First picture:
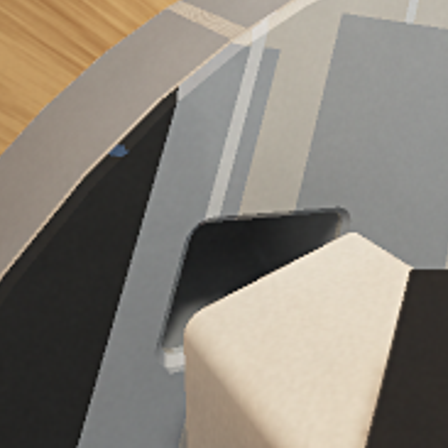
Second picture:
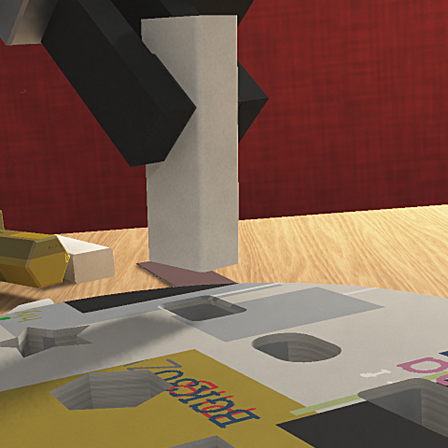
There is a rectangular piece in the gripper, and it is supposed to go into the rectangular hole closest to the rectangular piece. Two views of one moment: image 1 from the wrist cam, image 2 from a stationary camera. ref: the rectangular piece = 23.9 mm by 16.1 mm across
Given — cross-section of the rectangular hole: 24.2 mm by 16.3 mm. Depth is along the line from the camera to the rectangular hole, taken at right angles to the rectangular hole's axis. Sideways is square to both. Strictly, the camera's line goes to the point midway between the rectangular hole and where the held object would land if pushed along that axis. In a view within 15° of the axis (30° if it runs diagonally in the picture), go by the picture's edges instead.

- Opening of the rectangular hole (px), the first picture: (263,279)
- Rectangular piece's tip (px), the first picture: (284,332)
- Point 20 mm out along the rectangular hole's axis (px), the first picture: (329,354)
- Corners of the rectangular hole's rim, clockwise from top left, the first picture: (196,226), (348,213), (323,326), (159,361)
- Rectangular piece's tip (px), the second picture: (193,261)
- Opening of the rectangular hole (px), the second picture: (201,307)
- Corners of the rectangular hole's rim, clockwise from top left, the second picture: (159,304), (207,295), (246,310), (195,321)
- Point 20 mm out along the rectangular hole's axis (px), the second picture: (196,241)
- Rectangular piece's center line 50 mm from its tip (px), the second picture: (189,88)
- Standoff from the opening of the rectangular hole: 13.5 mm
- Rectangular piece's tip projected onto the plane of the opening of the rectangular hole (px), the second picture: (196,305)
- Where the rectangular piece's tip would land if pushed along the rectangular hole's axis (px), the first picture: (243,283)

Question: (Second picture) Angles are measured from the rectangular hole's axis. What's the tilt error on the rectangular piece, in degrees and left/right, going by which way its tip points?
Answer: 3° left

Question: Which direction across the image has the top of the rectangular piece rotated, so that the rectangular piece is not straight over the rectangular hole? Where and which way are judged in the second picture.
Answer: Right

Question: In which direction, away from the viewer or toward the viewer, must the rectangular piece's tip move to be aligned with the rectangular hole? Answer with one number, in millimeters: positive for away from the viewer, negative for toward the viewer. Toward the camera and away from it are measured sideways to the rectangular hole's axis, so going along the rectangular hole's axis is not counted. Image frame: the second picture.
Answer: -2.7

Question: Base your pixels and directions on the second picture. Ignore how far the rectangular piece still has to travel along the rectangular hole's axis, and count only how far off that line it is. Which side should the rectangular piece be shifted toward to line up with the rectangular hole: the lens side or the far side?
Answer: the lens side

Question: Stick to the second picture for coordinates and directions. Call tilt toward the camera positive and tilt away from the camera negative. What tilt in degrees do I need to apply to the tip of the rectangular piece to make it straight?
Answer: +2°

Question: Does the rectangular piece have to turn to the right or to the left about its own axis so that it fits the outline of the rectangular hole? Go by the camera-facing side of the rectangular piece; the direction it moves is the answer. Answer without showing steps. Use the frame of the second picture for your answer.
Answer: Left

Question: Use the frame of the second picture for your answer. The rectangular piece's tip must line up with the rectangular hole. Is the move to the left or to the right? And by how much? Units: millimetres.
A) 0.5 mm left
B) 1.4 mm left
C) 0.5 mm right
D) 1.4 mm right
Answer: D

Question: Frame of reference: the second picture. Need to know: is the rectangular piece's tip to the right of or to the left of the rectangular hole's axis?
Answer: Left

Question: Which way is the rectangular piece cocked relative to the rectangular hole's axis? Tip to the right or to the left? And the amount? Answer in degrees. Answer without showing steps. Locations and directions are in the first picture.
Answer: Left, 4 deg

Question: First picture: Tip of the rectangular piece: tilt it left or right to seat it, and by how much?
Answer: Right by 4°

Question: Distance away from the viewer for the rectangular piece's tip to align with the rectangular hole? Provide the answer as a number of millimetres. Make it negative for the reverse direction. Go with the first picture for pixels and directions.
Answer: 2.2

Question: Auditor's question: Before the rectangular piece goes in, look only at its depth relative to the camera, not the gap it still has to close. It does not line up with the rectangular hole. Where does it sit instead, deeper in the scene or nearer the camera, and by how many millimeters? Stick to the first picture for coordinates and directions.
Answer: Nearer the camera, 2.2 mm
